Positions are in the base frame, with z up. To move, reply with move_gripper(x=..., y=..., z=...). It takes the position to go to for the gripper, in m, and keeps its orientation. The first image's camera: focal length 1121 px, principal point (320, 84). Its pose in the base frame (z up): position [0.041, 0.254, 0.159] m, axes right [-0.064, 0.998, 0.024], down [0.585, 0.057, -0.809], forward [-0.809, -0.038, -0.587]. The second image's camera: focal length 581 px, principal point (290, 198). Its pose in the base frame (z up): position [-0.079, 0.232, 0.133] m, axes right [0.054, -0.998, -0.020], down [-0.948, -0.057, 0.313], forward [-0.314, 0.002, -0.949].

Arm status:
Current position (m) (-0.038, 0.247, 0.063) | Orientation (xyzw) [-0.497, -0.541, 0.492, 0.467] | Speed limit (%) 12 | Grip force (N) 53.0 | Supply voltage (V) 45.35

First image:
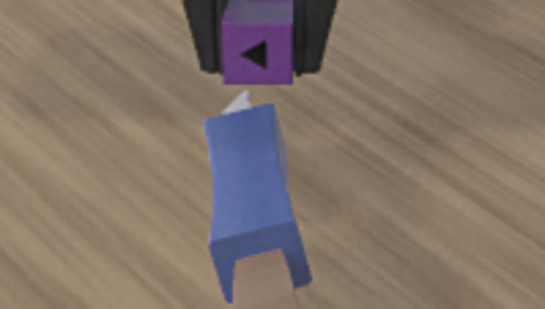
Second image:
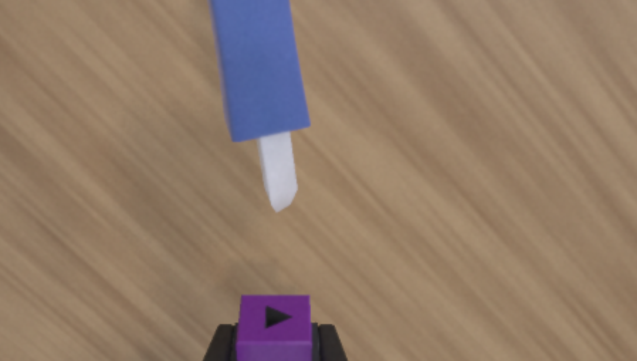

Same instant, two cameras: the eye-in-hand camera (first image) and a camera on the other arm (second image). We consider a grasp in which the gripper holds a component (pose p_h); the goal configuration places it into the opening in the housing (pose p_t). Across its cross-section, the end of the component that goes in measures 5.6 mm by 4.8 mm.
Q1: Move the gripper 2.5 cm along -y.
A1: move_gripper(x=-0.038, y=0.222, z=0.063)
